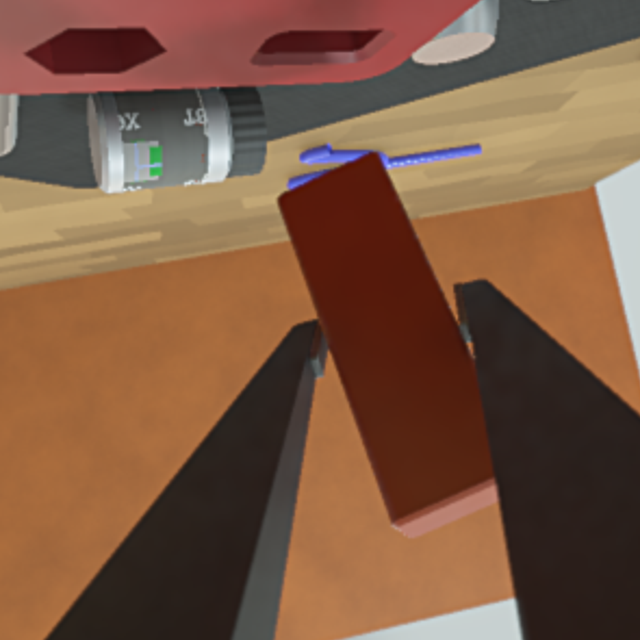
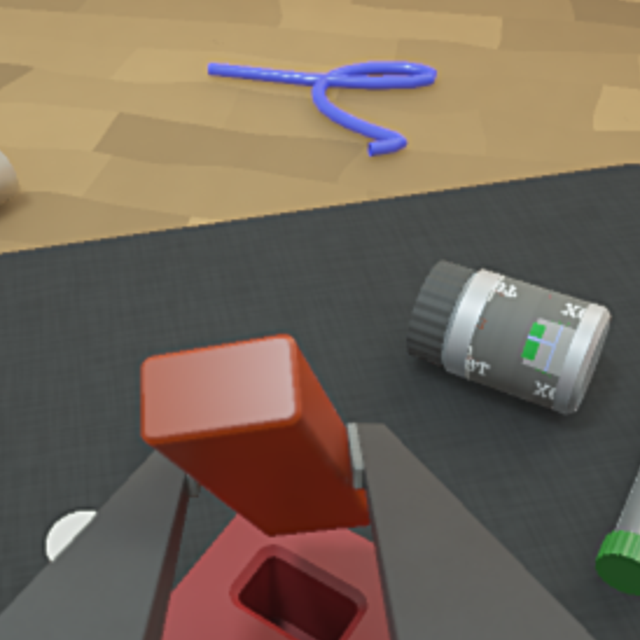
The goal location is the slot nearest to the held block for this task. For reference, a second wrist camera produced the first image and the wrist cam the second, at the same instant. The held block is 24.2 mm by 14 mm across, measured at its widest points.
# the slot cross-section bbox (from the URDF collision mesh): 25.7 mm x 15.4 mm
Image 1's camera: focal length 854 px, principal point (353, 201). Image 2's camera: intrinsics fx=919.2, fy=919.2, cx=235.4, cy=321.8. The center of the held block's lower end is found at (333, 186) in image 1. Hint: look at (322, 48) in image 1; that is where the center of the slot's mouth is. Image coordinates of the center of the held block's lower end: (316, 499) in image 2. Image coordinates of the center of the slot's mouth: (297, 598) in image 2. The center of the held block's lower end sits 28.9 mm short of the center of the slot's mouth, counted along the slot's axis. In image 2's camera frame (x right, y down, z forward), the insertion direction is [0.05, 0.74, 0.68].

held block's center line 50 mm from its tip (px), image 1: (418, 393)
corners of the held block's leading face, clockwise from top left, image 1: (277, 194), (373, 150), (387, 179), (296, 221)
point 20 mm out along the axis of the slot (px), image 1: (339, 137)
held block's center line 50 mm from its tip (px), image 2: (255, 431)
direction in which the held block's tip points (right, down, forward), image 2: [0.28, 0.40, 0.87]
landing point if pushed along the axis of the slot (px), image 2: (314, 574)
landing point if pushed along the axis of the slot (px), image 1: (310, 61)
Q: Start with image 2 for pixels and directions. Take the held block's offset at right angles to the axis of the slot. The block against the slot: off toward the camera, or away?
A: away
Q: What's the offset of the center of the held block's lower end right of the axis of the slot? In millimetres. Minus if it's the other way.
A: 3.9
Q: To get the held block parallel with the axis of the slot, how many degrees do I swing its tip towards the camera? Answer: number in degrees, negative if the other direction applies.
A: 24
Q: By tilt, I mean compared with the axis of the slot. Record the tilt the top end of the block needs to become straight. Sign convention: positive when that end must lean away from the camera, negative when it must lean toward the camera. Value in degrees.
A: 24°
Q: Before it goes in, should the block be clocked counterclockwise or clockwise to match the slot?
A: clockwise
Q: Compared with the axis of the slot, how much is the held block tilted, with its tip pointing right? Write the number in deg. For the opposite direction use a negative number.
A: 12
